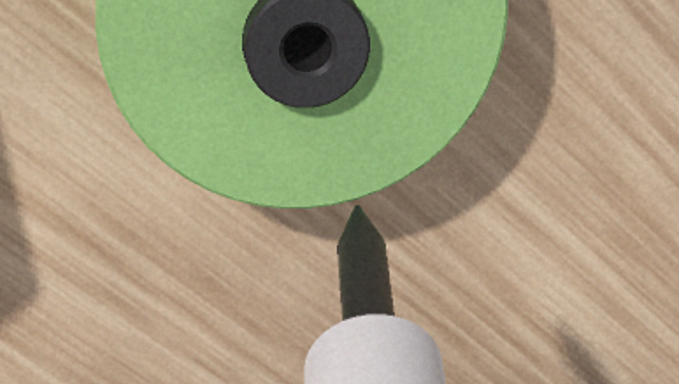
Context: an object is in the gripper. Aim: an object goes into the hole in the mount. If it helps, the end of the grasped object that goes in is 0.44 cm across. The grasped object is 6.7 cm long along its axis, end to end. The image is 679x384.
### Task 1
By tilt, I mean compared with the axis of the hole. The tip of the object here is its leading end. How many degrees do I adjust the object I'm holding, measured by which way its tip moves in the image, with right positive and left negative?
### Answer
-8°
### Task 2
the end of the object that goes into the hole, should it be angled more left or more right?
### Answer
left
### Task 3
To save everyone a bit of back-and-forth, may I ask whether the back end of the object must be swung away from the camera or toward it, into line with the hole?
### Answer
Toward
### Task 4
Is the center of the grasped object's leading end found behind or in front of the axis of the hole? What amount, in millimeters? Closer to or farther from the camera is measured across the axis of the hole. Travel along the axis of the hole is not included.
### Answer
3.3 mm behind
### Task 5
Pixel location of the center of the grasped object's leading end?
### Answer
(357, 208)
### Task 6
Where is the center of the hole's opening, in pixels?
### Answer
(308, 50)
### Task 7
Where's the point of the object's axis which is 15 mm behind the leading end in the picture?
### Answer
(367, 305)
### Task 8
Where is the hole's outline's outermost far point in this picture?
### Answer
(316, 71)
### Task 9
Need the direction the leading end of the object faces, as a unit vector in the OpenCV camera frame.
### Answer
[-0.03, -0.55, 0.83]
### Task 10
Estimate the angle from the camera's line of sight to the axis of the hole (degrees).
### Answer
21
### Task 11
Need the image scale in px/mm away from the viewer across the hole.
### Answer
8.3
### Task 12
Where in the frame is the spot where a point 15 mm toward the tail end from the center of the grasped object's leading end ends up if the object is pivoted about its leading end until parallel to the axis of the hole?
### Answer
(386, 287)
